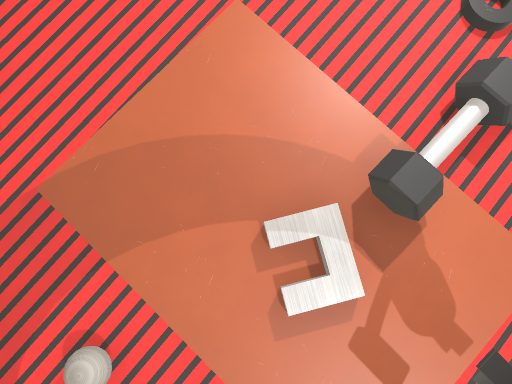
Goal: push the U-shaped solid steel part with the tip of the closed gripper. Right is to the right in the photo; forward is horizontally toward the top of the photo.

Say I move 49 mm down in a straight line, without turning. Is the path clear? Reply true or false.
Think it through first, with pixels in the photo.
Path of the gripper's tip: [478, 377] to [453, 364]
Height above the table: 42 mm to -8 mm
After 42 mm, a finger hits the table at [459, 363].
Answer: false
